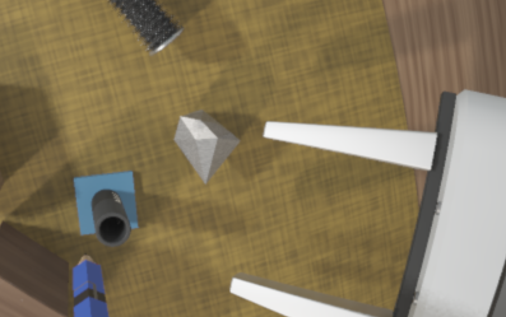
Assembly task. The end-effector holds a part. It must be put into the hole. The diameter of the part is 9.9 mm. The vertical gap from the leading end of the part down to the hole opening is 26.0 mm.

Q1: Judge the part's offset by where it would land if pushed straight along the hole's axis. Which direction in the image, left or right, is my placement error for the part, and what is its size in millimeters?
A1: Left, 11 mm
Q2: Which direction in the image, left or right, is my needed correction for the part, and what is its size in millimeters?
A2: Right, 11 mm
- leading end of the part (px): [85, 254]
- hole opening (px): [113, 229]
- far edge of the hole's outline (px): [115, 242]
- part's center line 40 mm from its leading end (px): [90, 301]
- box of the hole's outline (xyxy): [99, 216, 126, 242]
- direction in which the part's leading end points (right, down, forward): [-0.11, -0.16, 0.98]
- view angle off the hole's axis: 17.1°
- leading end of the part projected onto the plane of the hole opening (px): [84, 232]
